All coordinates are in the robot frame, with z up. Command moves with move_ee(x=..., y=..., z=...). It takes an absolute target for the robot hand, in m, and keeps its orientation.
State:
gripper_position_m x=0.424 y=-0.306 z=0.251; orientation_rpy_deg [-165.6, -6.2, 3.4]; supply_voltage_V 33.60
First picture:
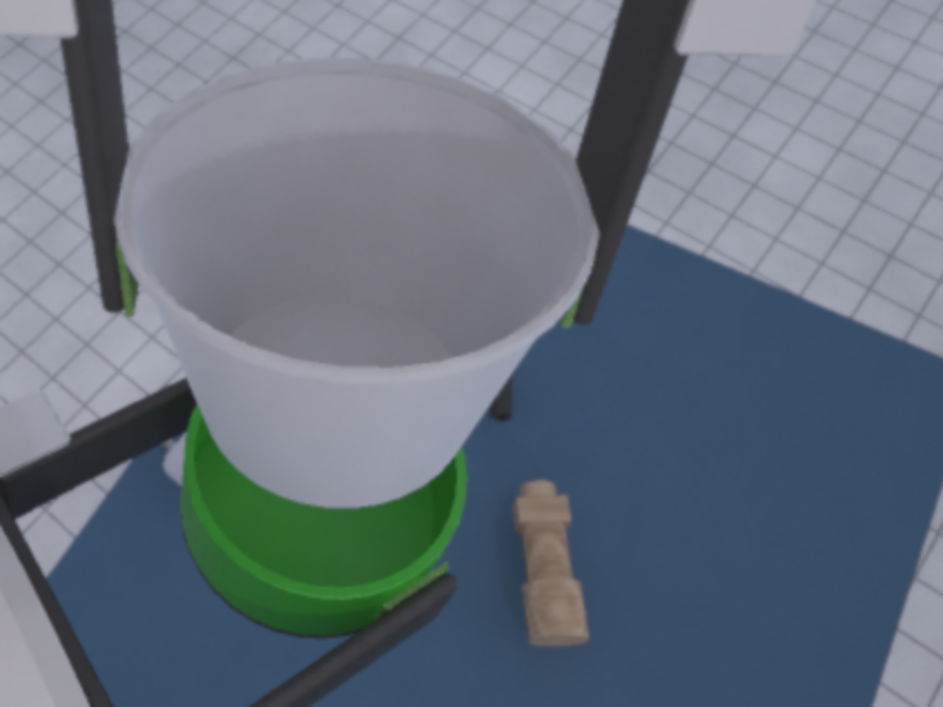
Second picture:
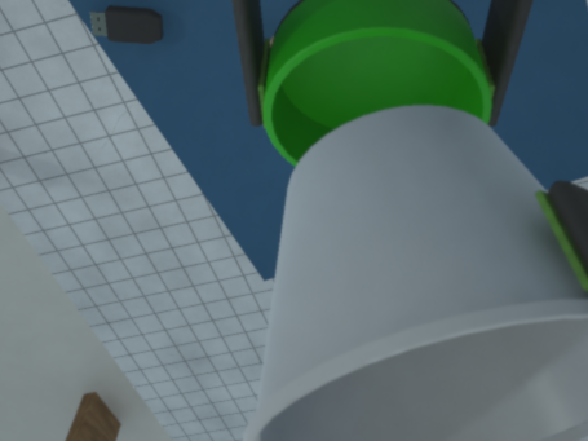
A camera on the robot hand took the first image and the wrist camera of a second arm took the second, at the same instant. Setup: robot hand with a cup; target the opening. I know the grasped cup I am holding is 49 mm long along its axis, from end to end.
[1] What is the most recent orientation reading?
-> [-165.6, -6.2, 3.4]

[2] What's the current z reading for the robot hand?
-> 0.251

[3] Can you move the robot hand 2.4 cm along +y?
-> move_ee(x=0.424, y=-0.282, z=0.251)
